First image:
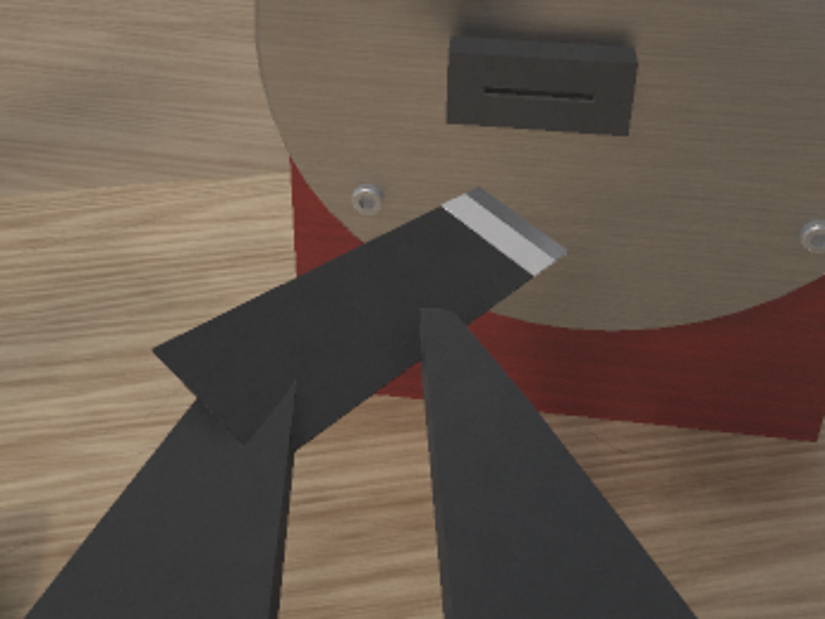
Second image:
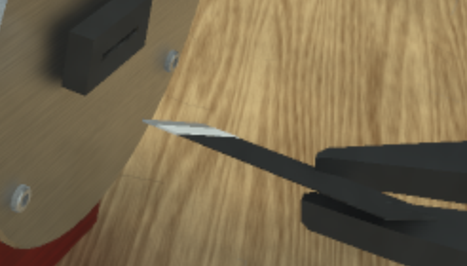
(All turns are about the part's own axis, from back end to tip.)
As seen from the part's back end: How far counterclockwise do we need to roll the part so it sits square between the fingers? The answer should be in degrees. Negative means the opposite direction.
+25

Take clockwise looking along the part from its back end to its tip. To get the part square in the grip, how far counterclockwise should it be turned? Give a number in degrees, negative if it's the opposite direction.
+25

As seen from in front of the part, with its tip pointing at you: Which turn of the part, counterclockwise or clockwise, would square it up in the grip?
clockwise
